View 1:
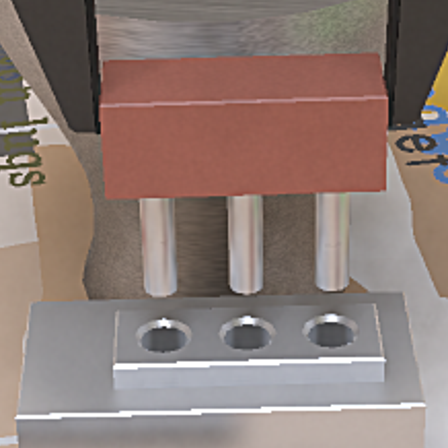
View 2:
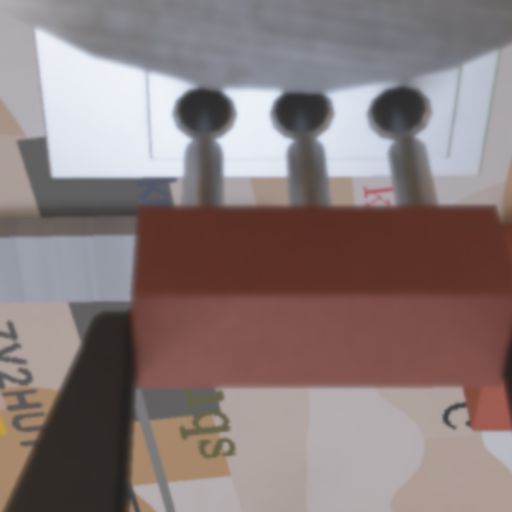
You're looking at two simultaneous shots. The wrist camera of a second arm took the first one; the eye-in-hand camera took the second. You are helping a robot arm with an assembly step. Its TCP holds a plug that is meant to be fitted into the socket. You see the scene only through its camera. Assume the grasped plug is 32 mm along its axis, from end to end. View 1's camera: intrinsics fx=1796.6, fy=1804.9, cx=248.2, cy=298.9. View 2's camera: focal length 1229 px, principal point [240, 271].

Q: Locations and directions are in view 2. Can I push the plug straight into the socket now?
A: Yes. It's lined up and straight, so guide it straight in.
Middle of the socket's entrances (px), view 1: [247, 333]
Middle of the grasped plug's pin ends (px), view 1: [246, 284]
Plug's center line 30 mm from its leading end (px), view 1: [242, 93]
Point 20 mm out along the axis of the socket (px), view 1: [245, 213]
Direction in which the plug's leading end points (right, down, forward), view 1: [0.02, 0.83, 0.56]
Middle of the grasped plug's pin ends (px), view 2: [305, 153]
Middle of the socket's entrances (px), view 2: [302, 114]
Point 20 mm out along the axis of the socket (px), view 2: [311, 214]
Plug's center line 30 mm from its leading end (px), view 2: [321, 328]
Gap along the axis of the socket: 8.3 mm
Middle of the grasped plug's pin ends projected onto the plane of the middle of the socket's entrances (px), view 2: [301, 113]
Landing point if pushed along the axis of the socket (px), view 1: [247, 333]
